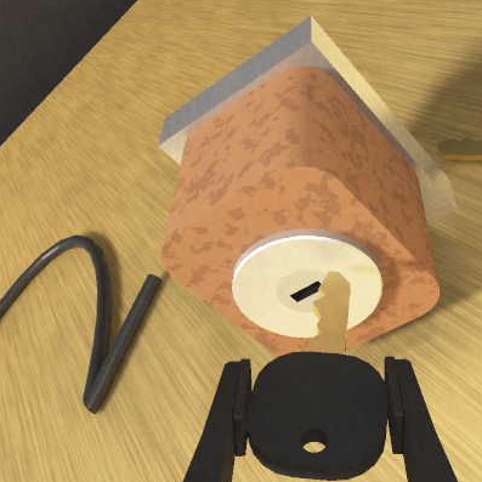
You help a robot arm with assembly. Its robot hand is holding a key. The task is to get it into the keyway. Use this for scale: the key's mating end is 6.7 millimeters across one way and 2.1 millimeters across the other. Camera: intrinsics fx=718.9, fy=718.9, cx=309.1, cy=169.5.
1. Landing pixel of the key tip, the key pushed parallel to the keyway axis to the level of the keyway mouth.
[333, 265]
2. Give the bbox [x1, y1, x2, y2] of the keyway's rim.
[289, 280, 325, 302]
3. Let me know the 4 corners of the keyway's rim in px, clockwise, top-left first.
[289, 295], [317, 280], [325, 287], [297, 302]
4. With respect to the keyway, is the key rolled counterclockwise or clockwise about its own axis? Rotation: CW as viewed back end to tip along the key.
clockwise
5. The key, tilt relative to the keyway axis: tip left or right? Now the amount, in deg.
6 deg right
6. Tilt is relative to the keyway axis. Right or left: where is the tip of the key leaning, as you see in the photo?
right
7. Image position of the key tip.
[333, 275]
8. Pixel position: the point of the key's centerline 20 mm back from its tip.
[324, 355]
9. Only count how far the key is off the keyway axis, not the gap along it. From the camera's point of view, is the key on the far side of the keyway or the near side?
The near side
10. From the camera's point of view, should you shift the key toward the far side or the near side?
The far side
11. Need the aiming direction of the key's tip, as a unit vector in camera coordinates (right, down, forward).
[0.10, -0.55, 0.83]
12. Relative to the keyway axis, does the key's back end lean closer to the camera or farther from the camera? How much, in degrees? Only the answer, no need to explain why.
5 deg closer
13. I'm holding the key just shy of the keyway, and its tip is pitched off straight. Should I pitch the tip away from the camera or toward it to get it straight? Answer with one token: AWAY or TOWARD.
TOWARD
